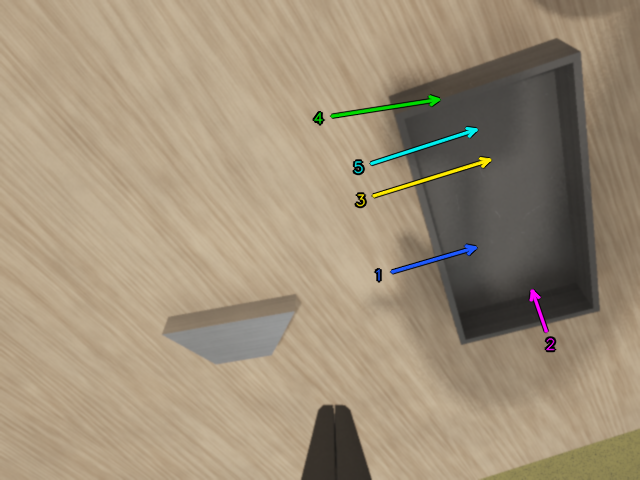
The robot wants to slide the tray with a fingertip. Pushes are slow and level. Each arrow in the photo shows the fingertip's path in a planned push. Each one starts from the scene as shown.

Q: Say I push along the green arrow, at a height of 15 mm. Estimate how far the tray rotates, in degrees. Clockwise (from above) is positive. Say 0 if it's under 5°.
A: 13

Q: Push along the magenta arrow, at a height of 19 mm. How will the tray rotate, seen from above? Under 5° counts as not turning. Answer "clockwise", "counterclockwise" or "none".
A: none
